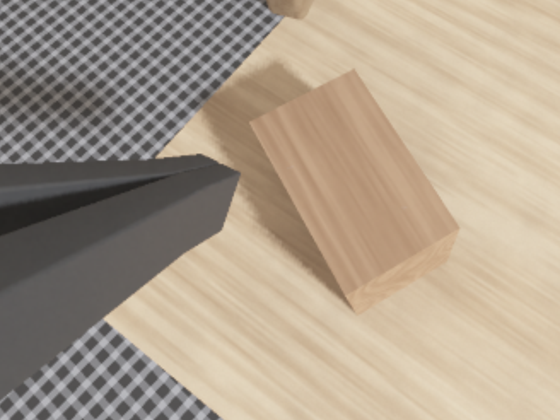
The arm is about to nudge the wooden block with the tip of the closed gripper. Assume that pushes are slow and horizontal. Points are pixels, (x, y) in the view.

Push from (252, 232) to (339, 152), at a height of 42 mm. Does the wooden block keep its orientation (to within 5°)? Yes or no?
No
